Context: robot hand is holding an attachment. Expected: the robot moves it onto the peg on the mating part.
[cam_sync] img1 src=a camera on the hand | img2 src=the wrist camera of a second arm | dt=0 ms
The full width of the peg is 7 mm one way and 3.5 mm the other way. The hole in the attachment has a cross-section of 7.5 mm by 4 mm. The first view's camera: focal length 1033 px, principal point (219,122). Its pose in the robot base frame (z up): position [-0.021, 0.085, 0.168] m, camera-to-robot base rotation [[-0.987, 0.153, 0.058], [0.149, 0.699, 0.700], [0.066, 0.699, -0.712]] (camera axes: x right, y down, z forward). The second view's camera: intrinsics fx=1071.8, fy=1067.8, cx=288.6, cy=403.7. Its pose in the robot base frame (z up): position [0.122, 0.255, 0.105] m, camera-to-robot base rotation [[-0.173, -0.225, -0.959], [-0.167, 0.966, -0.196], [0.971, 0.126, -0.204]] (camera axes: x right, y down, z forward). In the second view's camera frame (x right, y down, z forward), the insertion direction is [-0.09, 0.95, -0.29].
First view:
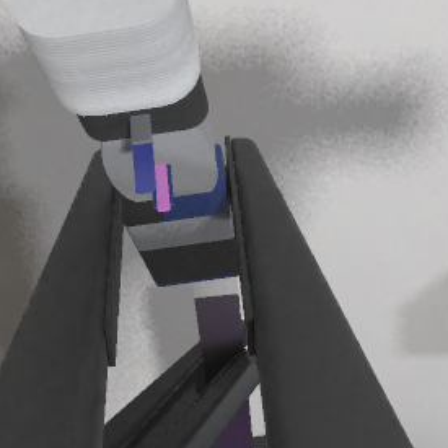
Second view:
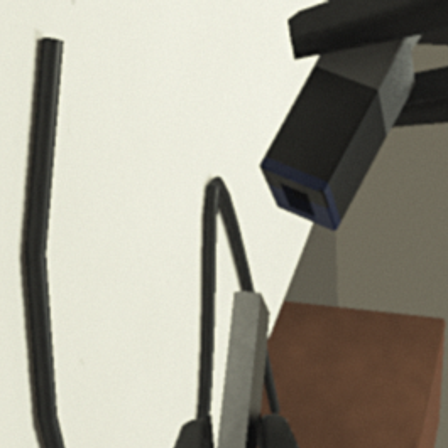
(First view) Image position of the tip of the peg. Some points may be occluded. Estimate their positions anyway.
(215,287)

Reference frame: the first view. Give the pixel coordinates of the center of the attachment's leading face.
(198,250)

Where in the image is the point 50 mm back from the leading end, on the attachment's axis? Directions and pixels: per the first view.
(133,82)

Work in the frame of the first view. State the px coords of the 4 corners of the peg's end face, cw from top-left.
(193,281), (237,276), (238,293), (194,298)

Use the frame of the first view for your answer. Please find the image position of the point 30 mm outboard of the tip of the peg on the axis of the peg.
(198,141)

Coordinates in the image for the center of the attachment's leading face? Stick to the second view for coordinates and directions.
(298,200)

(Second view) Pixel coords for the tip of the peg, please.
(252,302)

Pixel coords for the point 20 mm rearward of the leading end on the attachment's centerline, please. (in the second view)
(367,72)

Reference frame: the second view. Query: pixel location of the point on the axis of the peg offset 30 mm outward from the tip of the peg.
(273,101)

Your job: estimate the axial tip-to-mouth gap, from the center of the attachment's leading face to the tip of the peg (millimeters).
13.8 mm

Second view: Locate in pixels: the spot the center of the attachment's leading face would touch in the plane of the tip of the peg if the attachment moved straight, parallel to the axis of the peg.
(289,297)

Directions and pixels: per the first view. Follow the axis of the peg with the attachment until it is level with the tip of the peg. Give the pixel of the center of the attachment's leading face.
(206,313)

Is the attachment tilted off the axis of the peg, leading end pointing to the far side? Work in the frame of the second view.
Yes

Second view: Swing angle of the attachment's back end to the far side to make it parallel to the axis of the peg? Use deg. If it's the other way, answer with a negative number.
+9.3

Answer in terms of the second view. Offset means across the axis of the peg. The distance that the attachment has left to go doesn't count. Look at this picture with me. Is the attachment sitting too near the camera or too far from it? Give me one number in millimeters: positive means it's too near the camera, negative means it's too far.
+2.8 mm

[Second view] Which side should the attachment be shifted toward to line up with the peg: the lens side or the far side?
the far side

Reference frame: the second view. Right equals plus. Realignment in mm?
-4.6 mm

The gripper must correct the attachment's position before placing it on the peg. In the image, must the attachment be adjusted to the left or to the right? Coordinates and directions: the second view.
To the left

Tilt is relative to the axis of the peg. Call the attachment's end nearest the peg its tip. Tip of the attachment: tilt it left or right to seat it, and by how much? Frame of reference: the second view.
Right by 22.0°

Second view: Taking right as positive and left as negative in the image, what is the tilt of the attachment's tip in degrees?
-22.0°

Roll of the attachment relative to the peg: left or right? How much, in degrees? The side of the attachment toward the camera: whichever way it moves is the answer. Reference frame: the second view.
0.0°

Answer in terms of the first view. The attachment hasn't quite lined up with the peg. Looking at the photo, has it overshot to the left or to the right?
It has overshot to the left.

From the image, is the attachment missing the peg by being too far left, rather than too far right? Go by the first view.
Yes
